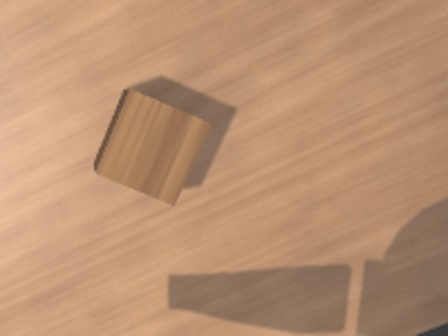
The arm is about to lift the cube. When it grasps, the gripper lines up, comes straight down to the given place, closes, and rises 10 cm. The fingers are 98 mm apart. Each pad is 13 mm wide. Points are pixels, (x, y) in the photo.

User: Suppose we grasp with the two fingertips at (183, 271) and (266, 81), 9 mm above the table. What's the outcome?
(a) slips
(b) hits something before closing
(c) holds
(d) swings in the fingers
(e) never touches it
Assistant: e
